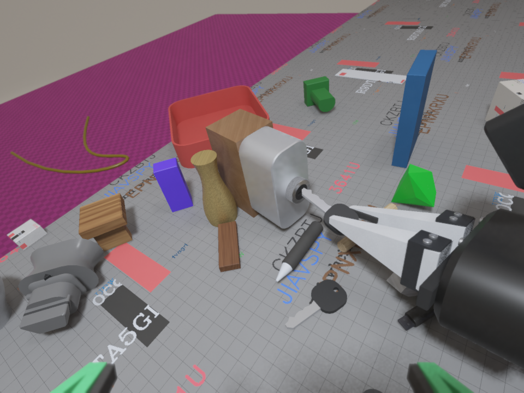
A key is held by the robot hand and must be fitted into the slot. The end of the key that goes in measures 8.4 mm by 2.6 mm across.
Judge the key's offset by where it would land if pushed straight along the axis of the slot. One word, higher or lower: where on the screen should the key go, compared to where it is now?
lower
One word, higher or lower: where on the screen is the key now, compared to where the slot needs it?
higher
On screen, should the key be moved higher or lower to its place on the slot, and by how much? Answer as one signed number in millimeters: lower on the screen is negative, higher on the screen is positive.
-2 mm
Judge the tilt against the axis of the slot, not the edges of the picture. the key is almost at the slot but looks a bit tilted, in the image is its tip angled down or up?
its tip is angled up.
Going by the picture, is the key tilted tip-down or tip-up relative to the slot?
tip-up
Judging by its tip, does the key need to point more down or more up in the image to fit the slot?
down
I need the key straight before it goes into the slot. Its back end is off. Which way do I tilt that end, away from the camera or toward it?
Toward the camera.
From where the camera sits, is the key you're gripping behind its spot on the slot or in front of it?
In front
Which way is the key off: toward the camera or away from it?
Toward the camera, 3 mm.
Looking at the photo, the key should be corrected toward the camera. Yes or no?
No
